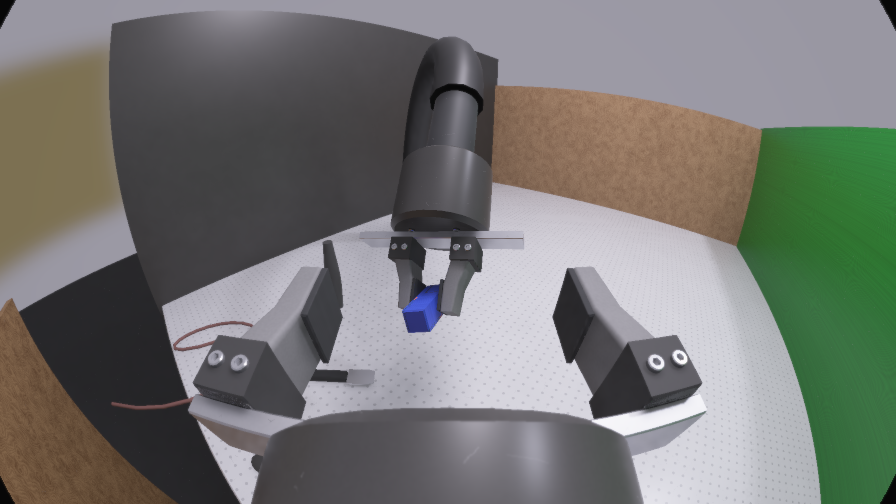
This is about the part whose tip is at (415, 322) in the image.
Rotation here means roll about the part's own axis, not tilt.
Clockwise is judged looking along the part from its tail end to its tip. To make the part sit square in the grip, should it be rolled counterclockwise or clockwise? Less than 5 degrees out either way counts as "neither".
Counterclockwise
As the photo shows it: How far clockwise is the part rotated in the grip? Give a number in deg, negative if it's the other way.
-9
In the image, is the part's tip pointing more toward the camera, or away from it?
Toward
